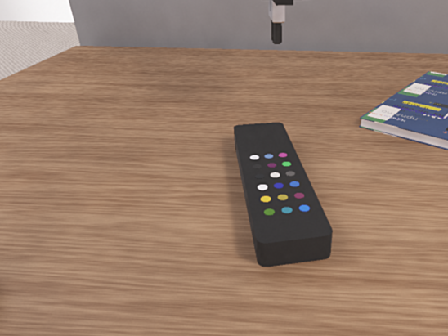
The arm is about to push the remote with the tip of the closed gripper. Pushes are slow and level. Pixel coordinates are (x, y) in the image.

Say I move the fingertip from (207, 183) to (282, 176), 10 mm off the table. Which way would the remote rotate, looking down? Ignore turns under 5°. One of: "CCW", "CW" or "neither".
neither
